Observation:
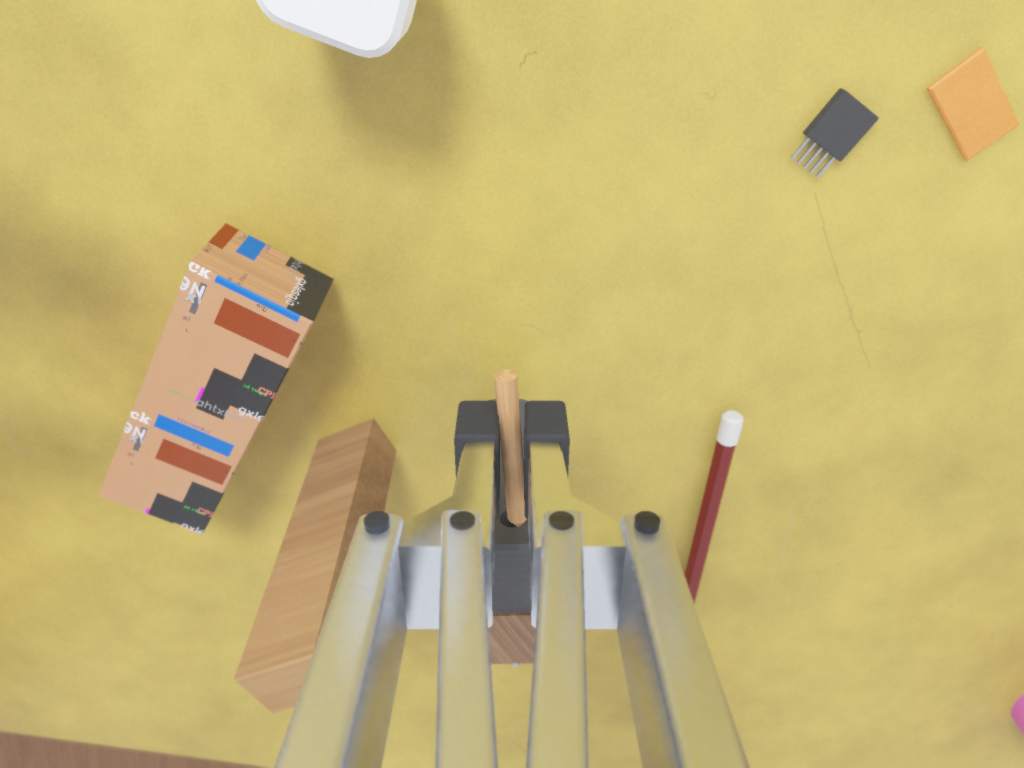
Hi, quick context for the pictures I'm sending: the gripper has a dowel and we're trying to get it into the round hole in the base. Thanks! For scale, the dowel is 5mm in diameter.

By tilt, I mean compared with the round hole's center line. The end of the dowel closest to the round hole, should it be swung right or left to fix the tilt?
It should be swung left.

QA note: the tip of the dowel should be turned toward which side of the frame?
Left

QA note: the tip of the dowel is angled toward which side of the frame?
Right

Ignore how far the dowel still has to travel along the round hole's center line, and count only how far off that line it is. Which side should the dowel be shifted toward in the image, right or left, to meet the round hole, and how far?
Left, 1.7 mm

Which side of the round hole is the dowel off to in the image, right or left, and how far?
Right, 1.7 mm

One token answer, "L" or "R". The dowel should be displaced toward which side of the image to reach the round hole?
L

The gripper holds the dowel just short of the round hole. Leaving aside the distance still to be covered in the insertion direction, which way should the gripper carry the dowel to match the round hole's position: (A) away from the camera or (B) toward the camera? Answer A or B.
A
